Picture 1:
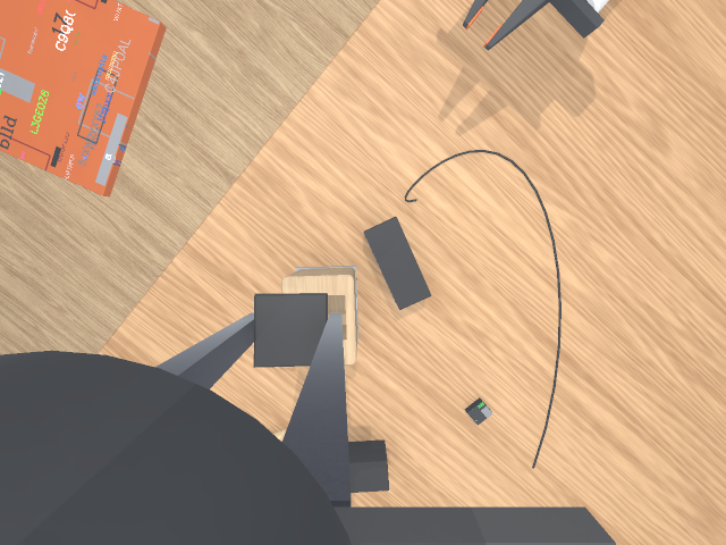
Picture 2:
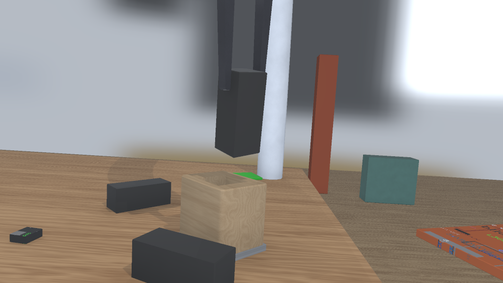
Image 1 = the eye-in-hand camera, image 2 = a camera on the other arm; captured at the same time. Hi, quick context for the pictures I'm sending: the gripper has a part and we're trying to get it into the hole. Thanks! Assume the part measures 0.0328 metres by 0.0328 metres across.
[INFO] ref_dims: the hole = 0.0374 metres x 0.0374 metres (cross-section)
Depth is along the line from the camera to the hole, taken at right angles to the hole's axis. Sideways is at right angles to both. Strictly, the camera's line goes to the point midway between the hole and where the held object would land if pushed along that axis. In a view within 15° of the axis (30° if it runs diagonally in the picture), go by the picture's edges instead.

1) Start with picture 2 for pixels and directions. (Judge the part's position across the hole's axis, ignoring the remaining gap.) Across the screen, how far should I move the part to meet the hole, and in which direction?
13.3 mm to the left
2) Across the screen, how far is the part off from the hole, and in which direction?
13.3 mm to the right
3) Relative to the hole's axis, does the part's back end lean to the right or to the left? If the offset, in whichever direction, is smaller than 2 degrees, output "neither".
neither
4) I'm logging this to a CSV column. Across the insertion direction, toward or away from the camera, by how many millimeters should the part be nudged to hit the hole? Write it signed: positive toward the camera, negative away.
-2.1
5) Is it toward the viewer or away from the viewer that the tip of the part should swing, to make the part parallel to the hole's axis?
toward
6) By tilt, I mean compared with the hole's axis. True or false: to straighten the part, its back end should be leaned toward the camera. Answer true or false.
false
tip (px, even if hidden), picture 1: (304, 316)
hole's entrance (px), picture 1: (323, 318)
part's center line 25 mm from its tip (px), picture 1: (301, 319)
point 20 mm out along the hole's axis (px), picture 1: (319, 325)
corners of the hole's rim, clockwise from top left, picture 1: (299, 296), (345, 294), (346, 339), (301, 341)
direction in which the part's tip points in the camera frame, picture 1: [-0.09, 0.05, 0.99]
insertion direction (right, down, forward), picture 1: [0.02, -0.12, 0.99]
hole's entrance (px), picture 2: (222, 179)
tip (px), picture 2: (237, 150)
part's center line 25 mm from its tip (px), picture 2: (238, 127)
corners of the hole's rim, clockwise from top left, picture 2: (197, 178), (226, 174), (247, 181), (218, 185)
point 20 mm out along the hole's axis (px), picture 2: (223, 160)
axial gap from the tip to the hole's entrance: 31.4 mm
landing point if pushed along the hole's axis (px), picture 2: (235, 180)
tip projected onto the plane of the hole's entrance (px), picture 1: (311, 306)
